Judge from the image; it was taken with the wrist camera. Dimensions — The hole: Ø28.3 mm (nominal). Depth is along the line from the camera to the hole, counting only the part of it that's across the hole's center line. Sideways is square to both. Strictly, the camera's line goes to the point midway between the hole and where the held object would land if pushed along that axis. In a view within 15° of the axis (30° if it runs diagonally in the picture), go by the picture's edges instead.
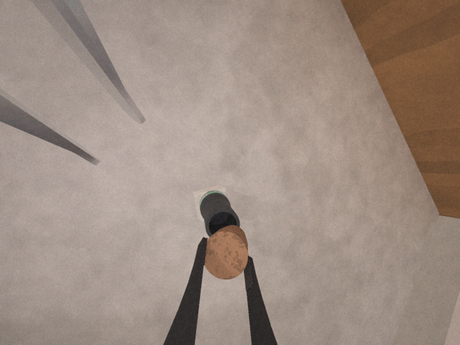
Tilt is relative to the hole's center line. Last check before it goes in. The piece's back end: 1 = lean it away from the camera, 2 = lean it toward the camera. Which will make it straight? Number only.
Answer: 1
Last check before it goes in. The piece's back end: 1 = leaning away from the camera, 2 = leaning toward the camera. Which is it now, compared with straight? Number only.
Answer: 2
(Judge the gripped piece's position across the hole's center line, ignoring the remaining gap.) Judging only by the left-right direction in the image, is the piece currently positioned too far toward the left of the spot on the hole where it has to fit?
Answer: No
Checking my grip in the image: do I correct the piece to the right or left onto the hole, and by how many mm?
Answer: Left, 2.9 mm
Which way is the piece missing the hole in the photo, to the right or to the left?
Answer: It's missing it to the right.
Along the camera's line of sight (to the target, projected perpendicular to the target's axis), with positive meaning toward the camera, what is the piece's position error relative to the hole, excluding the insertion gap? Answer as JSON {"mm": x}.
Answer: {"mm": -3.1}
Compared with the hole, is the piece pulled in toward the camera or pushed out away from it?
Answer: Pushed out
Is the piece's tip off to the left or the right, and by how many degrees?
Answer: The right, 12.2°
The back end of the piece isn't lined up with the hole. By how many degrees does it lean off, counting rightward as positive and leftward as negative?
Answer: -12.2°
